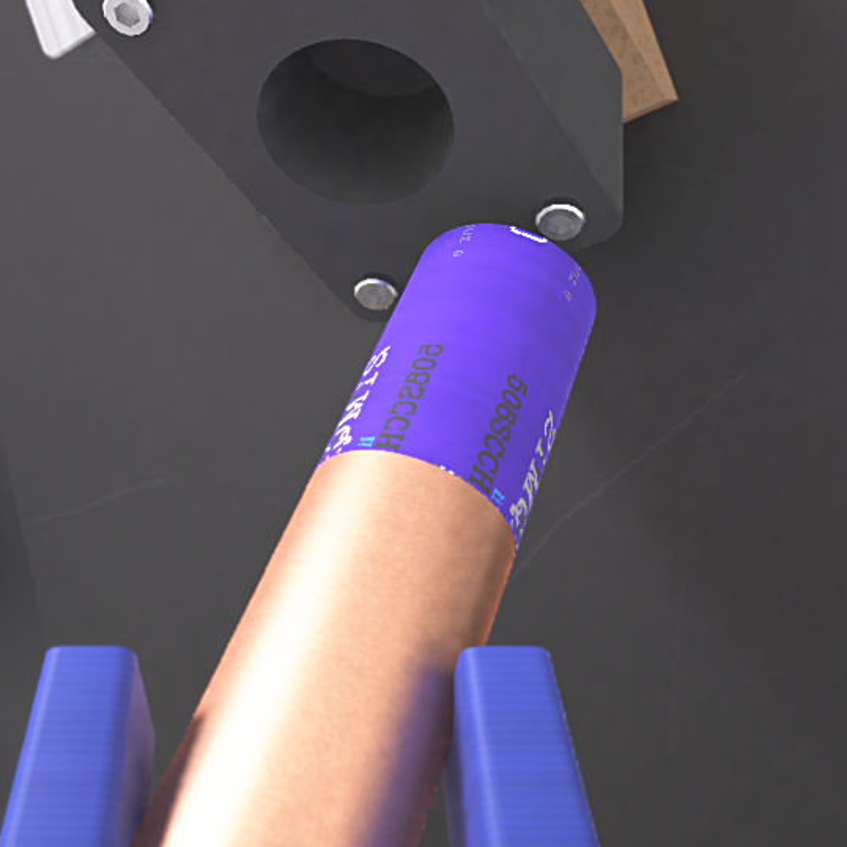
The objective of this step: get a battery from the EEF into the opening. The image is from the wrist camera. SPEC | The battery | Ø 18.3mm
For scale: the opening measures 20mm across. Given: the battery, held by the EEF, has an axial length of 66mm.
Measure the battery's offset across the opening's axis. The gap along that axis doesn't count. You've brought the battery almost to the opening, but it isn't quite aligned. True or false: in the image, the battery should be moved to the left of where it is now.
True

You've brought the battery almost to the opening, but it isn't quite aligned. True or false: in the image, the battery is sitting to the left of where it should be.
False

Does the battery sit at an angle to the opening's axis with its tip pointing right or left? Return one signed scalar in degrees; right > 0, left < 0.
12

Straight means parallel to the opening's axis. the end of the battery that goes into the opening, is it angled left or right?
right

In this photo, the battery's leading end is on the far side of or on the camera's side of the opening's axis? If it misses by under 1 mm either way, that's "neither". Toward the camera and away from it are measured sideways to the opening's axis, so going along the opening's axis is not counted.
far side

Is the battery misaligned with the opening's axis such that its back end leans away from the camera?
yes

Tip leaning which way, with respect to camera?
Toward the camera.

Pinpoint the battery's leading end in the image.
(505, 291)

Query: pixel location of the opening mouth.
(354, 127)

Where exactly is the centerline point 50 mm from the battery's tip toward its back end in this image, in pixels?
(316, 746)

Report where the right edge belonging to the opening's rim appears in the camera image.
(453, 142)

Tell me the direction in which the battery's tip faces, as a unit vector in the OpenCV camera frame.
[0.39, -0.72, 0.58]

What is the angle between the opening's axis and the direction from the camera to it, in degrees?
38°

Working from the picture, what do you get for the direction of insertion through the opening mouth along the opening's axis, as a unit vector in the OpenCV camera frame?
[0.20, -0.75, 0.63]

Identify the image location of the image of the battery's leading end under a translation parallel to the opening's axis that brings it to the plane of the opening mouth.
(510, 235)
